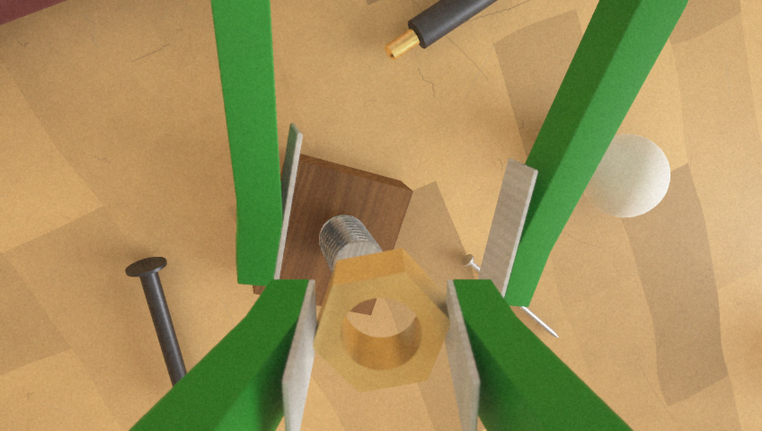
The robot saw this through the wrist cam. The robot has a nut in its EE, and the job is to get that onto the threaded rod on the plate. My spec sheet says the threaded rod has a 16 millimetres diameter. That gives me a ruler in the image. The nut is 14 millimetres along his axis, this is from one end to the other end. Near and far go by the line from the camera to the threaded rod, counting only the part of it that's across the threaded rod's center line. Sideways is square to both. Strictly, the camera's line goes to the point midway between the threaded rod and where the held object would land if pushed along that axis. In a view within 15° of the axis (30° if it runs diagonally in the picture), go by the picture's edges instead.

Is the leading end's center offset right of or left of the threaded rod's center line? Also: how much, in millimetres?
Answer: 0 mm
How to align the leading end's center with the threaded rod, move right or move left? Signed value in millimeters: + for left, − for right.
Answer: 0
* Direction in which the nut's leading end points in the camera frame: [0.00, -0.32, 0.95]
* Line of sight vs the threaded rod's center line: 26 deg
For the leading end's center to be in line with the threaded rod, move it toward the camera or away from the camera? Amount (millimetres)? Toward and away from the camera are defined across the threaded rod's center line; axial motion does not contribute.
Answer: Away, 6 mm
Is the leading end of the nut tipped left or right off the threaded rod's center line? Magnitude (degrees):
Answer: Right, 14 deg
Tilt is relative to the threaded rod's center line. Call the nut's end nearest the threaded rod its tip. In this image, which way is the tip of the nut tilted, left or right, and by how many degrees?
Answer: Right, 14 degrees
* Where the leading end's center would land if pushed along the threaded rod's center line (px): [349, 251]
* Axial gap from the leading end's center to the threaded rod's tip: 35 mm
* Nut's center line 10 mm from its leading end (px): [381, 326]
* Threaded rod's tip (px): [359, 266]
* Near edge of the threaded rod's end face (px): [347, 246]
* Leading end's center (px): [381, 304]
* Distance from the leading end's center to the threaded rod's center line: 6 mm
